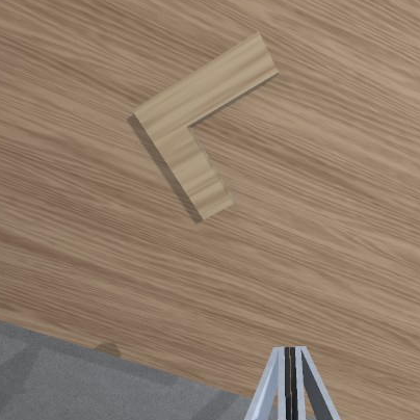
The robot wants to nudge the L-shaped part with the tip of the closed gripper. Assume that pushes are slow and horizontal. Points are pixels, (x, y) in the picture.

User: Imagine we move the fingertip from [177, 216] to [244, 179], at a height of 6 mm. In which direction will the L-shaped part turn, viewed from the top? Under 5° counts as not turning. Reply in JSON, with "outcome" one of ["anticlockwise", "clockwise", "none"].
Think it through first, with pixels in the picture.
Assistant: In the picture, it goes mostly right.
The center of mass is at [202, 125].
The push's line passes below the center of mass.
Pushing right, below the center of mass, turns it counterclockwise.
Answer: {"outcome": "anticlockwise"}
